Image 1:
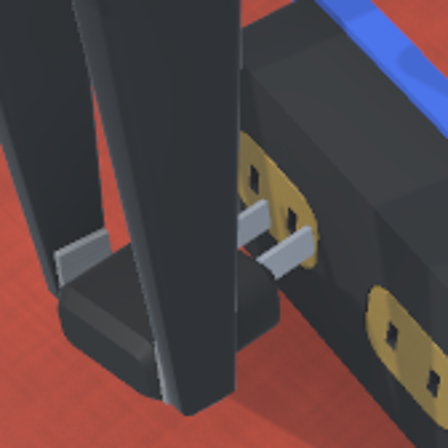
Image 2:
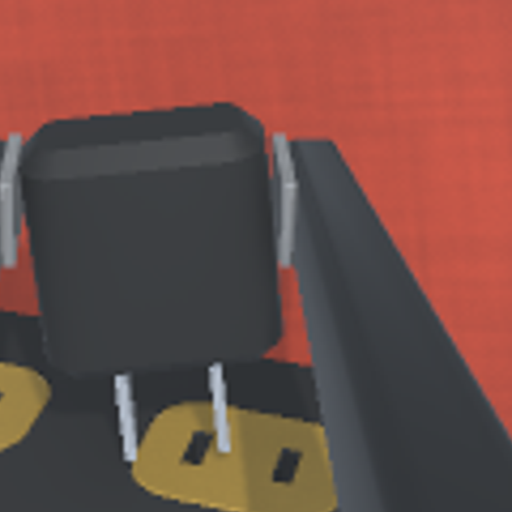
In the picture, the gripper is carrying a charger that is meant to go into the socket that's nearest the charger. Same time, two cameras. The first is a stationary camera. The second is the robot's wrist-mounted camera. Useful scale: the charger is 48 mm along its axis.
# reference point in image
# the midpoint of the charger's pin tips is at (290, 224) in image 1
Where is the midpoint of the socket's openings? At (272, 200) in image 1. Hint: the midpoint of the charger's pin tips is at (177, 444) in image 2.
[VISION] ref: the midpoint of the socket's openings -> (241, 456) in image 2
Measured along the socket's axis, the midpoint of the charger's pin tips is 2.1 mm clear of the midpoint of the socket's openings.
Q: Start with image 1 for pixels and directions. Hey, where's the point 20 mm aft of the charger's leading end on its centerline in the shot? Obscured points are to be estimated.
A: (213, 275)
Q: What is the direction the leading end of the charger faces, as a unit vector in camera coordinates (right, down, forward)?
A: [0.76, -0.49, 0.43]
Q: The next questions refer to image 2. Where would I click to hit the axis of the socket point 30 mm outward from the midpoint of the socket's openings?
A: (250, 260)
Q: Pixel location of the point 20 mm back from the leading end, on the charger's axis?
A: (162, 317)
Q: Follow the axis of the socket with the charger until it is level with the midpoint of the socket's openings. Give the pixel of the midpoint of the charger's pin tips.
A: (177, 457)
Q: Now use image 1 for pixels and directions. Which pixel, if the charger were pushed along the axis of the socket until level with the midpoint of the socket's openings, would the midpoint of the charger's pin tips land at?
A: (298, 220)
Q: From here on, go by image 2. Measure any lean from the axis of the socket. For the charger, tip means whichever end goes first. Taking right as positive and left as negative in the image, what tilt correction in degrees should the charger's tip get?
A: -7°
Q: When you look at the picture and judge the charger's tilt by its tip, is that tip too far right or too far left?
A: The tip is too far right.
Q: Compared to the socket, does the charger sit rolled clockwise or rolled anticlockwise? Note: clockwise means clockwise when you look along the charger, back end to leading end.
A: anticlockwise
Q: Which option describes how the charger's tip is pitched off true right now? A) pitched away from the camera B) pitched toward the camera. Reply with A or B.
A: A
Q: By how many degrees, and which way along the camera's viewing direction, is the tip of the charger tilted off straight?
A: 2° away from the camera
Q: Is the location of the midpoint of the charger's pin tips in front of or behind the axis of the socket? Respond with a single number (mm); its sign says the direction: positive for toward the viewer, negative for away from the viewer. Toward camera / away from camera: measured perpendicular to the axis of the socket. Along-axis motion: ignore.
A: 1
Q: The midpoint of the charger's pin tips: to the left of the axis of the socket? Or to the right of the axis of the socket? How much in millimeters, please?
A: 9 mm left
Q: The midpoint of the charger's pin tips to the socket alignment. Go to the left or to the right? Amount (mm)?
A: 9 mm right
